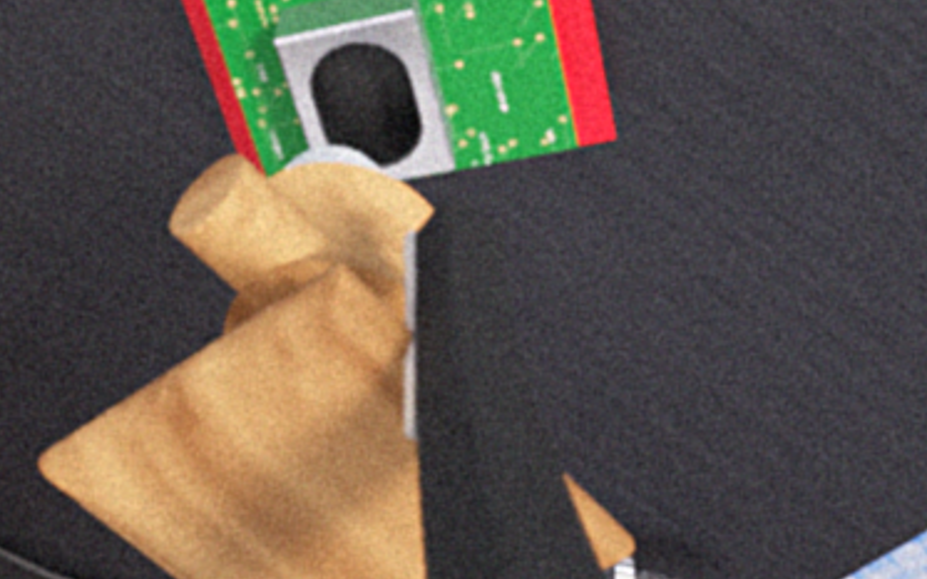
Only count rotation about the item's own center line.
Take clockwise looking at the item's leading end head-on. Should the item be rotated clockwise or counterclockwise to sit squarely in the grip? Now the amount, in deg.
19° clockwise
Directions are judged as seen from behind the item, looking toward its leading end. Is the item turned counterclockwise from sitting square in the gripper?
No
